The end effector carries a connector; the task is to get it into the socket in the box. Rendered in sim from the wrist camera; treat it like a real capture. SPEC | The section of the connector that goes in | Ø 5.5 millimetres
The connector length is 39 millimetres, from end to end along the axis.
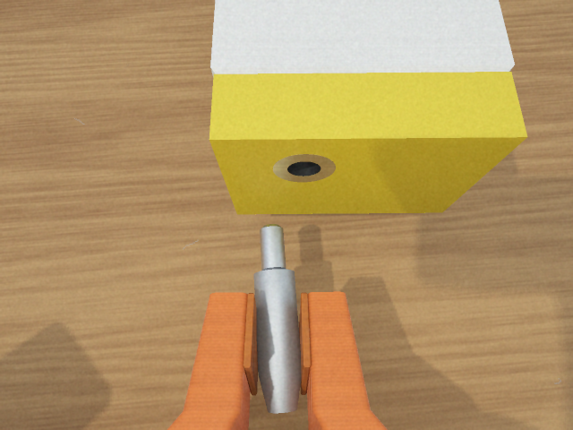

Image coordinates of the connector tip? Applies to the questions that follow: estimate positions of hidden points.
(271, 226)
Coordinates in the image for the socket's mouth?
(304, 169)
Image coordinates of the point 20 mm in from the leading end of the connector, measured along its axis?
(276, 314)
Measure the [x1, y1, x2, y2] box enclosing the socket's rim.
[287, 161, 320, 176]
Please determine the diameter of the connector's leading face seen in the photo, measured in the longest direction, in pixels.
16
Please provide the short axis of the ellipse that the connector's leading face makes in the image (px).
5
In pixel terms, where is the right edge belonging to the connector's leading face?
(279, 225)
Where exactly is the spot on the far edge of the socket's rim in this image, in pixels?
(303, 176)
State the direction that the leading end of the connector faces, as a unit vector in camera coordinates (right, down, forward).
[-0.07, -0.94, 0.33]
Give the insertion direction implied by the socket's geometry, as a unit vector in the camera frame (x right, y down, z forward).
[-0.01, -0.94, 0.33]
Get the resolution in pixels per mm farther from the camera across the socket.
2.4
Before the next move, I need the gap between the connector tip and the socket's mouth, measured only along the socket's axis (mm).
4.5
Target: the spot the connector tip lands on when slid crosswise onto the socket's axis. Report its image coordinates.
(304, 191)
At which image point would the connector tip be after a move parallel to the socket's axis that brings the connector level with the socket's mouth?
(271, 208)
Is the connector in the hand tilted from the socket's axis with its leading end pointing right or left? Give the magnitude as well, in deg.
3.7 degrees left
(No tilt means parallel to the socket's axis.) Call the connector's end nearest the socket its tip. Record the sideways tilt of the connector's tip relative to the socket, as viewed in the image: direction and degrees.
Left, 3.7°
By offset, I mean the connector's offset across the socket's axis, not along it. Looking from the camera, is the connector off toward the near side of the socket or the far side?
Far side
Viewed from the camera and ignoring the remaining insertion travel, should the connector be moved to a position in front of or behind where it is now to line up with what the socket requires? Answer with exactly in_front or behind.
in_front
